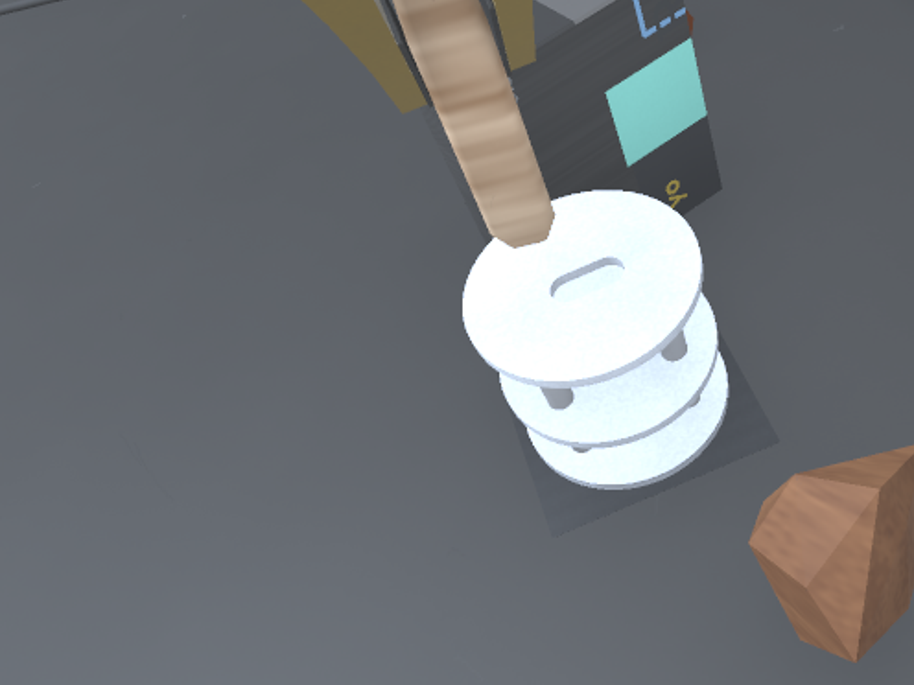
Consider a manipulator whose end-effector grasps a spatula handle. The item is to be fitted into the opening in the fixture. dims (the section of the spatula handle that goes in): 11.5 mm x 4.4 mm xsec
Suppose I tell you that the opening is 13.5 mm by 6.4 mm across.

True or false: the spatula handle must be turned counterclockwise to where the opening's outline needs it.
True
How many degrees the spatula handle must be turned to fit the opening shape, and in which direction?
12.2° counterclockwise
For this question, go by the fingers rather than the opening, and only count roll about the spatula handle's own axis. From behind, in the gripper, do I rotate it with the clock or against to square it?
against
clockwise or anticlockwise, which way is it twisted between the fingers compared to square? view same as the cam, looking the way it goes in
clockwise
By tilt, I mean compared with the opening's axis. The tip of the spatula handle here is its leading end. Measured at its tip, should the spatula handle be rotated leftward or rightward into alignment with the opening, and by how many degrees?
Rightward, 1.8°
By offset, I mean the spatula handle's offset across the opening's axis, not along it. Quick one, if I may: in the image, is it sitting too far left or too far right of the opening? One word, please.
left
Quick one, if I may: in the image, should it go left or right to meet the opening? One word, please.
right
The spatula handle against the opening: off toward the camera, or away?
away
